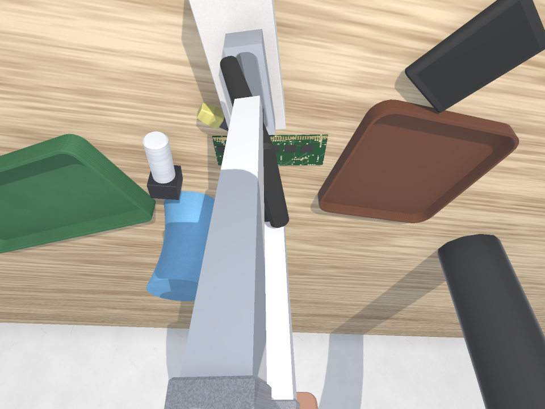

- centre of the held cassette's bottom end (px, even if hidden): x=239, y=100
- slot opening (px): x=252, y=96
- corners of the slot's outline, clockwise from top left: x=233, y=55, x=254, y=52, x=268, y=130, x=251, y=131
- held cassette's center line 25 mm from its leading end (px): x=249, y=128
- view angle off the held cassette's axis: 32°
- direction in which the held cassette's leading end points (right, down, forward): [-0.26, -0.73, 0.63]
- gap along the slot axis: 12.7 mm
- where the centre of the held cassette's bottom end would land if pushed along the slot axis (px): x=240, y=85
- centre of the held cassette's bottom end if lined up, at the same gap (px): x=252, y=111
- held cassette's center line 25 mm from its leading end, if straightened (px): x=236, y=134
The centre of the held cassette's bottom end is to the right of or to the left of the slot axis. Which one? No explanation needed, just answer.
left
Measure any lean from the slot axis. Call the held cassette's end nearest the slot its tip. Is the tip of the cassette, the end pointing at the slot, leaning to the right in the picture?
No
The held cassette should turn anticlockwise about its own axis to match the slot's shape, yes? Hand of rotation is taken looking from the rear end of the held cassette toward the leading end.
no
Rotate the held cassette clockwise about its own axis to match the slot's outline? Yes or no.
yes
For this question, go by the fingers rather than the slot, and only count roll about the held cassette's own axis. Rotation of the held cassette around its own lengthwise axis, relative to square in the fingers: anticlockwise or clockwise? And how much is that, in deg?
0°
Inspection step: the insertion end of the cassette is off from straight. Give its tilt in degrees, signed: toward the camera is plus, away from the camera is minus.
-8°
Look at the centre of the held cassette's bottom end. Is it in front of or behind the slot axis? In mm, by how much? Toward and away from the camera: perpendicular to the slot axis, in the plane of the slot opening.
6.4 mm in front
